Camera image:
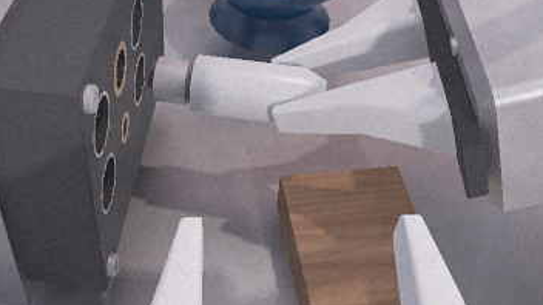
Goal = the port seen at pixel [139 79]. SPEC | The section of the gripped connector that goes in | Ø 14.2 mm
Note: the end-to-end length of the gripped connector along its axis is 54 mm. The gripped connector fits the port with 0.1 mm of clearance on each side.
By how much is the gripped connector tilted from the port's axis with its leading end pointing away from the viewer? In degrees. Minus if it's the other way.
+5
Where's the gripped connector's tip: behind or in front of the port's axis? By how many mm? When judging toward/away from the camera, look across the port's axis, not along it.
Can't tell exactly from this view: somewhere between 1.0 mm in front and 10.0 mm behind. A closer look or another angle would help.
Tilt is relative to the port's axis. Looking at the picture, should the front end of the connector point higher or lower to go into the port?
lower
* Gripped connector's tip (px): (152, 77)
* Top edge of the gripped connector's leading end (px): (154, 62)
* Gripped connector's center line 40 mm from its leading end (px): (279, 94)
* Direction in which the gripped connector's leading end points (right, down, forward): [-0.98, -0.13, 0.16]
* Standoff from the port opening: 2.6 mm
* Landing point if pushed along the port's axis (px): (144, 77)
